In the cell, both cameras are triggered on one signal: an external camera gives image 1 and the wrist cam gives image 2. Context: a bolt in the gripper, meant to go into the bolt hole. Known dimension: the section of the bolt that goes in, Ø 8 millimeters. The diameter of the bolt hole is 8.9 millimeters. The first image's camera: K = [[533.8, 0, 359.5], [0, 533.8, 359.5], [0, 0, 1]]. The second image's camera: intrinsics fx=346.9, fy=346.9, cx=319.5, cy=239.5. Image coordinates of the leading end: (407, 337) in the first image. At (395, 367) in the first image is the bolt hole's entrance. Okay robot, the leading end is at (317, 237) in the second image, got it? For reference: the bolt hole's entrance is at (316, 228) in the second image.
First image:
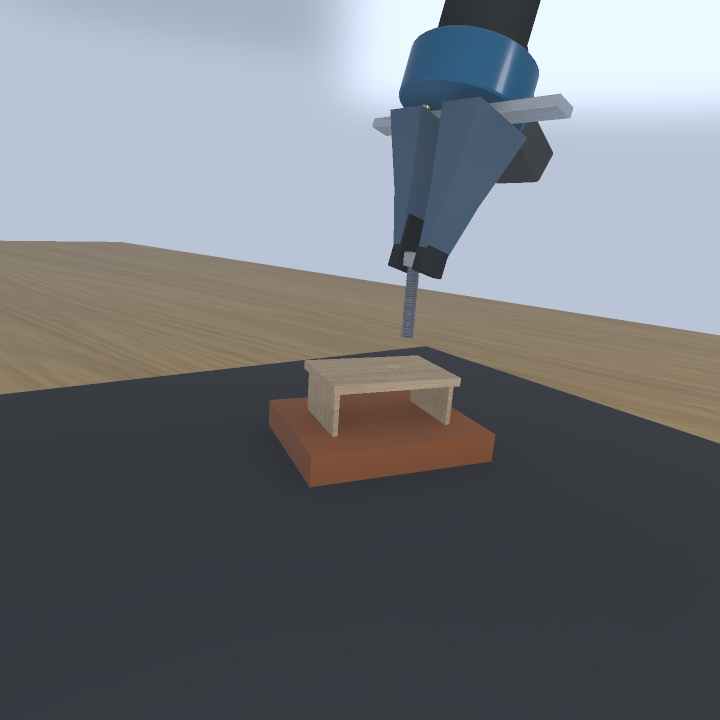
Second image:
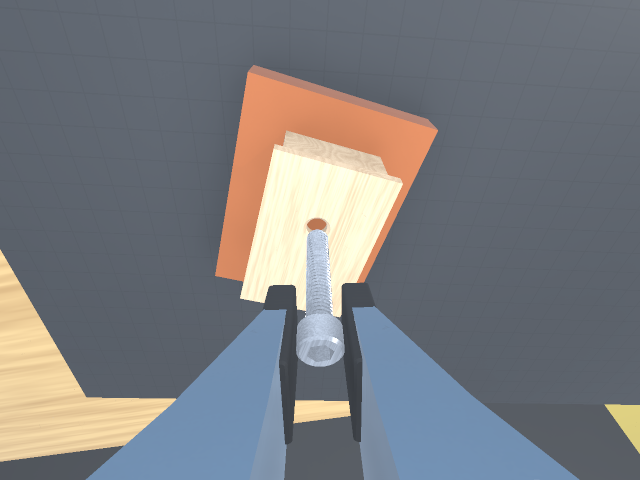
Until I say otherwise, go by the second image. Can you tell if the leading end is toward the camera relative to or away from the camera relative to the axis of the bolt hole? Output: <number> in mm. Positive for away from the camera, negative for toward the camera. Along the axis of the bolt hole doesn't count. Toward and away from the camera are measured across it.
-8

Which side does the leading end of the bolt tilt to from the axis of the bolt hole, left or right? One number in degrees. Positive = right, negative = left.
0
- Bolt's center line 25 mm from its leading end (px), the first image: (410, 296)
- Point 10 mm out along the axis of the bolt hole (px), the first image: (396, 351)
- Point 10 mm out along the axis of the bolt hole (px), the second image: (317, 242)
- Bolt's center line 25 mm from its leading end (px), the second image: (318, 283)
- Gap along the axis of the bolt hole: 18 mm
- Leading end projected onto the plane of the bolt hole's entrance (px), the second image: (316, 213)
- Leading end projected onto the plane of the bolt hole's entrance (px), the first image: (404, 366)
